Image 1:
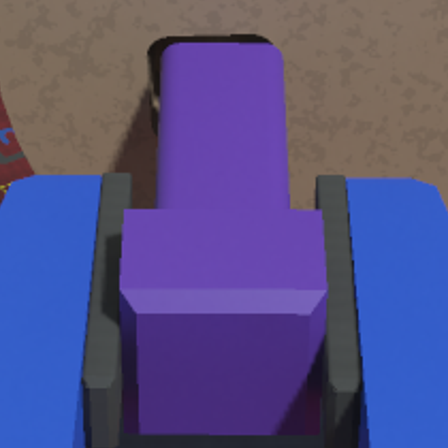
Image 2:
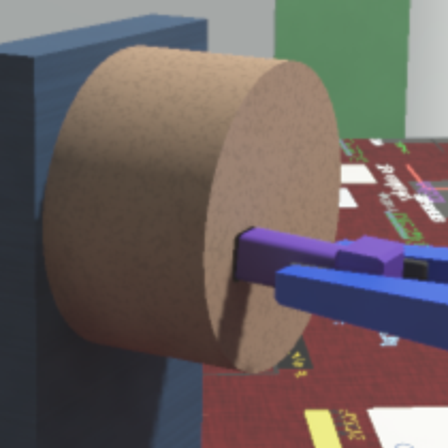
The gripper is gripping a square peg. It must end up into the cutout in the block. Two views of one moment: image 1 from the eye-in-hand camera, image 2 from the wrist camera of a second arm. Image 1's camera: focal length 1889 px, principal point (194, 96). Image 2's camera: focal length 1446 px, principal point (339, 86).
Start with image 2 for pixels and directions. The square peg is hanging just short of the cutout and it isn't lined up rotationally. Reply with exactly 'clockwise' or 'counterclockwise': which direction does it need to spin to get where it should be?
counterclockwise

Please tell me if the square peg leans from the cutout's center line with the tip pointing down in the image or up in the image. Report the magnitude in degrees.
Up, 3.0 deg

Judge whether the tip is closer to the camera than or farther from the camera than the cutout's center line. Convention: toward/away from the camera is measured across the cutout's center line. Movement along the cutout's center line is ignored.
Farther

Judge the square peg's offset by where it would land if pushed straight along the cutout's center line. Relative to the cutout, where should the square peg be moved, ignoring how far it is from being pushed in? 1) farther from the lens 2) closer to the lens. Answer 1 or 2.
2

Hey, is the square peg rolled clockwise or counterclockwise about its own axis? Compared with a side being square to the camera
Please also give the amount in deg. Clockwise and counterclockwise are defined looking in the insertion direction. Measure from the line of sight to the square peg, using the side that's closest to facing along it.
Counterclockwise, 17.3 deg
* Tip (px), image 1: (221, 92)
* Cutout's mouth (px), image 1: (212, 89)
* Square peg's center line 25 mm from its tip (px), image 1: (222, 336)
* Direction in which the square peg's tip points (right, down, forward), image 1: [0.01, -0.60, 0.80]
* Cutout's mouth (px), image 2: (244, 254)
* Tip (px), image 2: (248, 253)
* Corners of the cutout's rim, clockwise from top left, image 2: (233, 235), (256, 223), (255, 271), (232, 285)
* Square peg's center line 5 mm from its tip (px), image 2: (272, 258)
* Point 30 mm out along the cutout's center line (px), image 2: (397, 278)
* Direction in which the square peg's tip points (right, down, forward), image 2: [-0.92, -0.15, 0.37]
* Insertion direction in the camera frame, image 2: [-0.92, -0.10, 0.39]
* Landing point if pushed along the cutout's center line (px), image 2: (246, 253)
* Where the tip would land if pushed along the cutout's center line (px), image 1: (221, 89)

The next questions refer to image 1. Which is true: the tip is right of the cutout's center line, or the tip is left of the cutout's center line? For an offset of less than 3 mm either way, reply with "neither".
neither

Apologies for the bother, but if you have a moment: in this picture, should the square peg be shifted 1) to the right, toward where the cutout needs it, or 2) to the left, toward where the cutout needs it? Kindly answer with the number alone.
2
